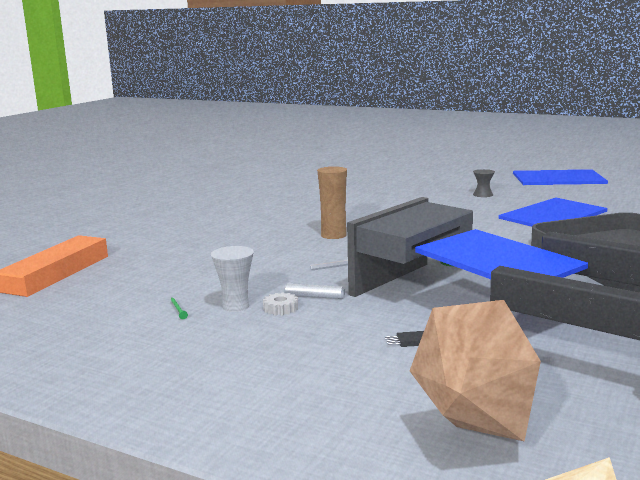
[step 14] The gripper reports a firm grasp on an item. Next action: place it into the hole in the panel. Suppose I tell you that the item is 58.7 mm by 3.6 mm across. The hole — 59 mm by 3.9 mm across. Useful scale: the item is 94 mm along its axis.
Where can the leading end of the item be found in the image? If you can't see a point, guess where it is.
[446, 240]
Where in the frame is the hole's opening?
[436, 238]
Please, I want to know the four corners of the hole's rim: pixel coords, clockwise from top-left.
[411, 245], [460, 225], [459, 230], [411, 251]
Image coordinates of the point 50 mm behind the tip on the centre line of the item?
[501, 258]
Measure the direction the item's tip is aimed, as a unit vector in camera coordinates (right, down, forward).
[-0.59, -0.24, 0.77]
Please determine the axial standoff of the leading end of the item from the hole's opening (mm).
8 mm
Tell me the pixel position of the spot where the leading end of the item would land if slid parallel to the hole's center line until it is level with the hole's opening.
[436, 238]
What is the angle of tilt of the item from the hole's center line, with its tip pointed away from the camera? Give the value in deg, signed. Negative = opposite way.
+10
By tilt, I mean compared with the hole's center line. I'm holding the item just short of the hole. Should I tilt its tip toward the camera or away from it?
Toward the camera.
